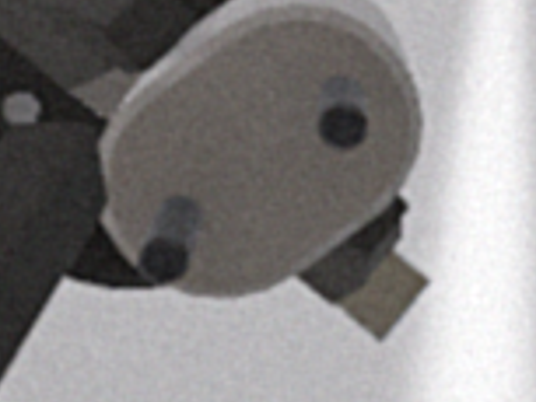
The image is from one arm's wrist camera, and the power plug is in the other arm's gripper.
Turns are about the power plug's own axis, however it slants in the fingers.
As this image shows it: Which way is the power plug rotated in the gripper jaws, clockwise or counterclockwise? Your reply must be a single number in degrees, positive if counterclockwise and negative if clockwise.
-9.3
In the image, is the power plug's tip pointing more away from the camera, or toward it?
Toward
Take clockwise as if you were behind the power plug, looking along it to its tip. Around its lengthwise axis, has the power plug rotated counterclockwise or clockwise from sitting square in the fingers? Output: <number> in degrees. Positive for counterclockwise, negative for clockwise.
9.3
